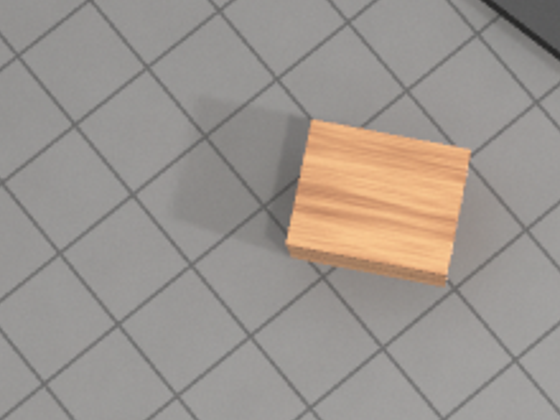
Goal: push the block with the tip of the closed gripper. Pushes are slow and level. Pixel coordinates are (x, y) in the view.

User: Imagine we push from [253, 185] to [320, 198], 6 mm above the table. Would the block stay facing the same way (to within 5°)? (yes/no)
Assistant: yes
